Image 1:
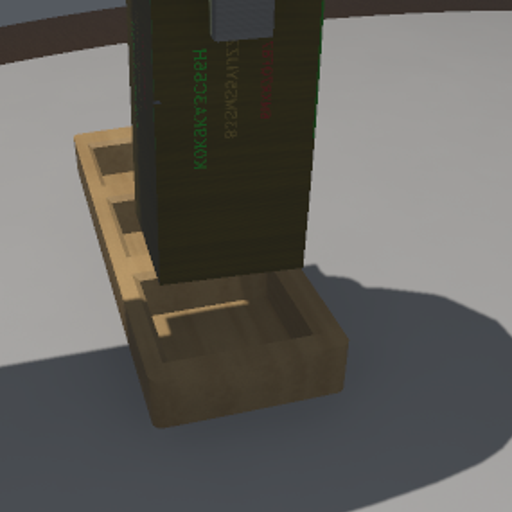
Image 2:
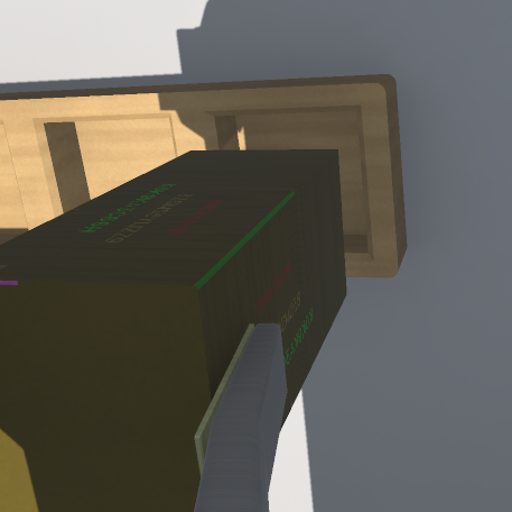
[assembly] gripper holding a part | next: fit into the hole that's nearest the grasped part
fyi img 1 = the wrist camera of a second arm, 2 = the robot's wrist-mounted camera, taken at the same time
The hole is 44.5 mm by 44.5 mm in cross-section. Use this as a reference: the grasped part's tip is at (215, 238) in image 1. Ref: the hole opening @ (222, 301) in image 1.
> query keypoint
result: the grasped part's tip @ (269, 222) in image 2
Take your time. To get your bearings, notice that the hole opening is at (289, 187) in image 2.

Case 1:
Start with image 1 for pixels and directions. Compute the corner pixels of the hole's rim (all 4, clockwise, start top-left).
(139, 276), (267, 255), (314, 330), (168, 357)
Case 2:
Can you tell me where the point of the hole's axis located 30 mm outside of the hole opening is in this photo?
(220, 216)
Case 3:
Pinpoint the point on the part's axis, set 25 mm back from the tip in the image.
(216, 161)
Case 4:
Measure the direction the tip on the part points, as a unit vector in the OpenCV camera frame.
[0.02, 0.77, 0.64]
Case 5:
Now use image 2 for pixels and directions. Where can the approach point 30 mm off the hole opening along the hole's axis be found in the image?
(252, 222)
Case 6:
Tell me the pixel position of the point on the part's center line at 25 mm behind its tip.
(234, 258)
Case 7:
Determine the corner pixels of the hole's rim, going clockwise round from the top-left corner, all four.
(211, 117), (354, 112), (367, 255), (231, 254)
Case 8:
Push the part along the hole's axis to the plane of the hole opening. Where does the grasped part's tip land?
(297, 194)
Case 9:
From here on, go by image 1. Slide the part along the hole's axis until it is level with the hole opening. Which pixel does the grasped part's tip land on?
(216, 306)
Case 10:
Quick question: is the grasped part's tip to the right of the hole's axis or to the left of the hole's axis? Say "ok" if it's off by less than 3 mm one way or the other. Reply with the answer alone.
ok
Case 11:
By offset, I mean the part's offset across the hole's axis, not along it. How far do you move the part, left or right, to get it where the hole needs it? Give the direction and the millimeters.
2 mm right
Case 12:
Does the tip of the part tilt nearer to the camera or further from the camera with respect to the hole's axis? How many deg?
1° further
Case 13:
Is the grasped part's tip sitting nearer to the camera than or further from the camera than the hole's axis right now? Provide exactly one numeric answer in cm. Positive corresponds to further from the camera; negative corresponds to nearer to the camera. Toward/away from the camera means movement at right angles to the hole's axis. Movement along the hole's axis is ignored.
-0.3
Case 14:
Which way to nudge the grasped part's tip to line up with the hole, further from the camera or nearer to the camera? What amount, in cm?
0.3 cm further
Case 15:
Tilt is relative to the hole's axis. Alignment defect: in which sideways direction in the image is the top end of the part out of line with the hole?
Right
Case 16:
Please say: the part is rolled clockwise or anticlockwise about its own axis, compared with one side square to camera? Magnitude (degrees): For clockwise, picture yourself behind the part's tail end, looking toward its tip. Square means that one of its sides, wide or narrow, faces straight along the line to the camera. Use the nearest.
15° anticlockwise
